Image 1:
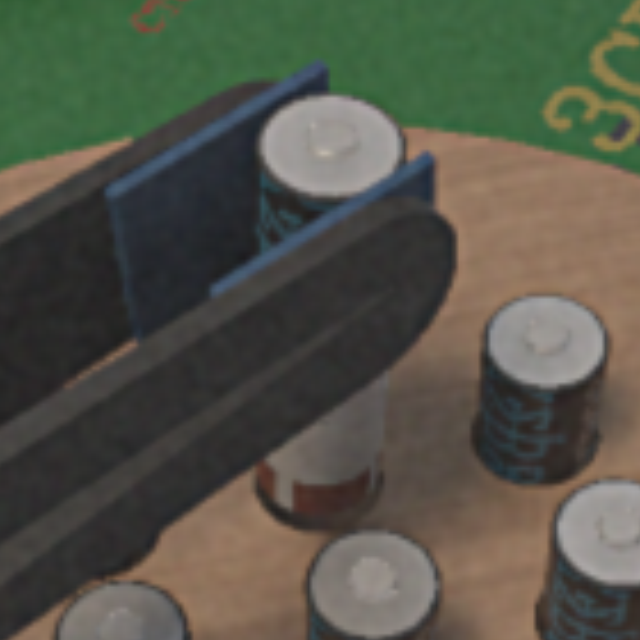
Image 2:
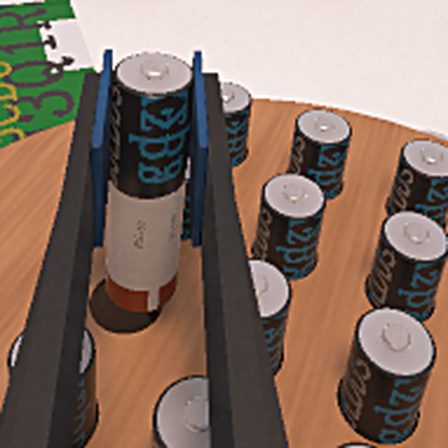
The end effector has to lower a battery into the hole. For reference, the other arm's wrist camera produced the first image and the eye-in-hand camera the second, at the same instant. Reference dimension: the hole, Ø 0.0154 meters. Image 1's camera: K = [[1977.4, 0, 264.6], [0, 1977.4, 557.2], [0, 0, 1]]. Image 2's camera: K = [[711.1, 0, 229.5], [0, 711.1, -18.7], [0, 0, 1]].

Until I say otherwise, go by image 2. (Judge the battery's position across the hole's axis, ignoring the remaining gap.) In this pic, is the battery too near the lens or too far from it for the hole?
Too near
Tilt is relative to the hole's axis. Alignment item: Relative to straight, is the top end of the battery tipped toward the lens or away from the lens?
The top end is tipped 3° away from the lens.
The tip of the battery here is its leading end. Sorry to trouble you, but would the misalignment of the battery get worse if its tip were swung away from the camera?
No
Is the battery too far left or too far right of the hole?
right
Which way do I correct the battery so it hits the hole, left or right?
left
